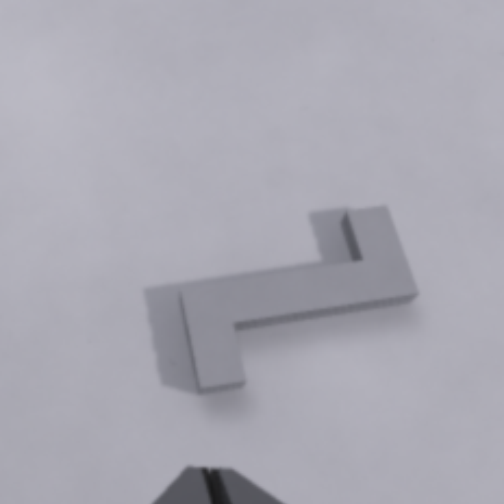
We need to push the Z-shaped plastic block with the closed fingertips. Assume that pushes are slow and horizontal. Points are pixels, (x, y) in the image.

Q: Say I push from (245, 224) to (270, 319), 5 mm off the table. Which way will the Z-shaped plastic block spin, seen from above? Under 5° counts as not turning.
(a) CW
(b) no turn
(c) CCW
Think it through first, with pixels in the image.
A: In the image, it goes mostly down.
The center of mass is at (296, 295).
The push's line passes left of the center of mass.
Pushing down, left of the center of mass, turns it counterclockwise.
Answer: c
